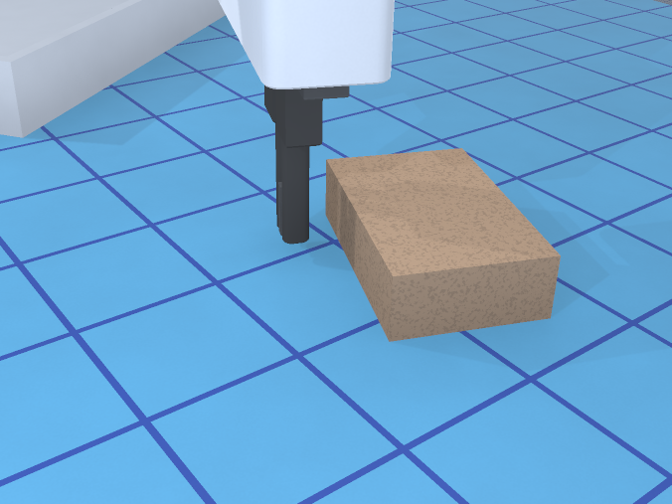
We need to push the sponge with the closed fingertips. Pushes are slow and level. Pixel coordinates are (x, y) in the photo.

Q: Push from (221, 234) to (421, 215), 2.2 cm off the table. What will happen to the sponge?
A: It slides along with almost no turn.
